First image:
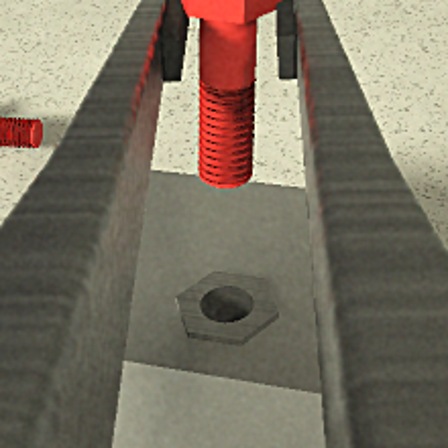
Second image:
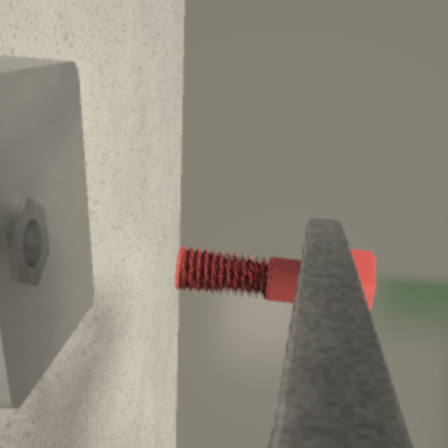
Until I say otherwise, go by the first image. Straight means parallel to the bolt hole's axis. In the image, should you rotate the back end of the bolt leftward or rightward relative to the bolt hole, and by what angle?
Leftward, 3°
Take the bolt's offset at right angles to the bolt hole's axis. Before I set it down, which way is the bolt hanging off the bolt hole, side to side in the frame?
Right
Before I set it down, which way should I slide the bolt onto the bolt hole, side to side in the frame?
Left
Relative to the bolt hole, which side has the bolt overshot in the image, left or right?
Right
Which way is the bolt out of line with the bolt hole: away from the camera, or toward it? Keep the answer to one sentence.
It is out of line toward the camera.
